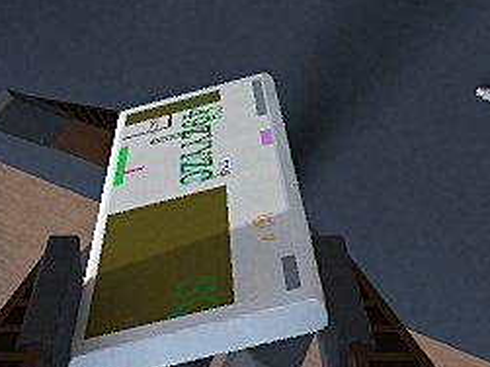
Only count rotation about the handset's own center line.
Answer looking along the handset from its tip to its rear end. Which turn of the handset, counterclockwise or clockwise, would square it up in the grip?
counterclockwise

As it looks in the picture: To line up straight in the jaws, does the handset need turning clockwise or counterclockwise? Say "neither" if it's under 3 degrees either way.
clockwise
